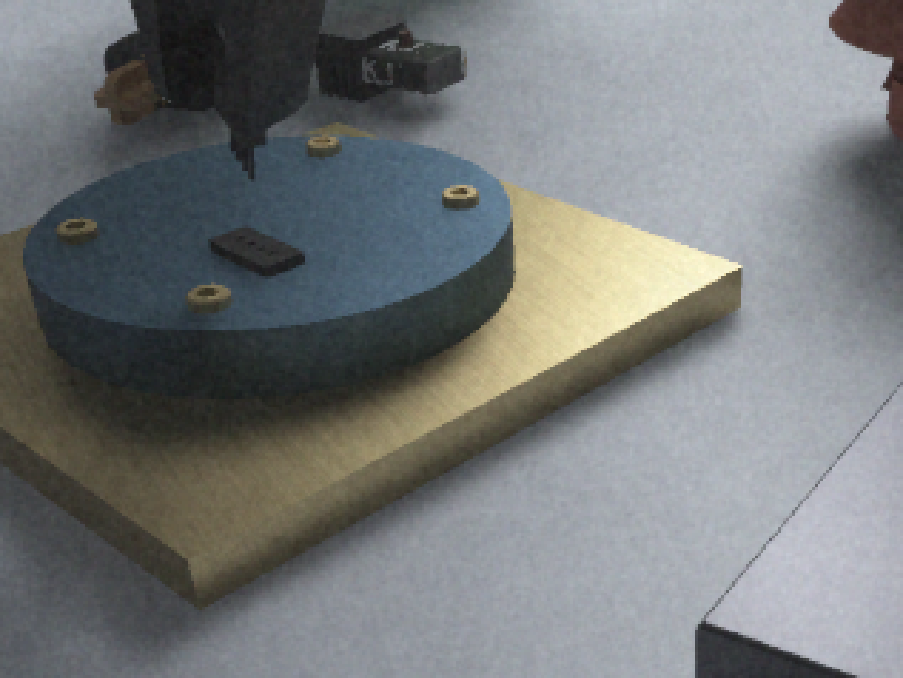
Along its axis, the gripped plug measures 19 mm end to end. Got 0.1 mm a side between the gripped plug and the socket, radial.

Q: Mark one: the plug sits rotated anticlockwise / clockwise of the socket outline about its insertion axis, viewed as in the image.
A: clockwise
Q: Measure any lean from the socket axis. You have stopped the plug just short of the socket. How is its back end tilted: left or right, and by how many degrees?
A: Right, 6°
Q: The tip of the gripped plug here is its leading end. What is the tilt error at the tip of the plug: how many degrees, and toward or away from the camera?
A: 13° away from the camera
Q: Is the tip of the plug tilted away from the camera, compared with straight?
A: Yes
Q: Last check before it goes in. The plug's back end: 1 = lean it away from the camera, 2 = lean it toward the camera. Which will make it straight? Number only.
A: 1
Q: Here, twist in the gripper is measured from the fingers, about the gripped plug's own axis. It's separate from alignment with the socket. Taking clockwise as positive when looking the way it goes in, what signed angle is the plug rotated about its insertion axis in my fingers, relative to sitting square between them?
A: 31°
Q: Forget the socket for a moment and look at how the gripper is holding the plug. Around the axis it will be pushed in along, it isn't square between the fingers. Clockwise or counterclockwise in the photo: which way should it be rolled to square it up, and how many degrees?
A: counterclockwise, 31 degrees
